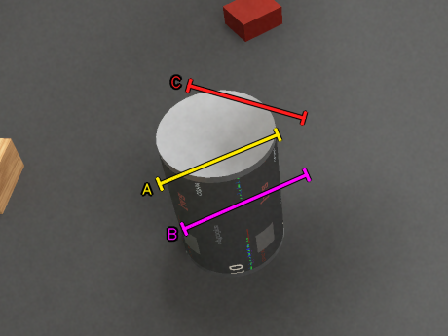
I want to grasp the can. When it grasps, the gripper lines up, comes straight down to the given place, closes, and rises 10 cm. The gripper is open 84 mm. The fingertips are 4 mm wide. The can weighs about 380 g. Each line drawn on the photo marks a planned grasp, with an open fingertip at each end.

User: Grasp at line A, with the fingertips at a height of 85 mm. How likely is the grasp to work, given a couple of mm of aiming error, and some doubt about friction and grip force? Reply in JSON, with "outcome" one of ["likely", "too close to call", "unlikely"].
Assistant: {"outcome": "likely"}
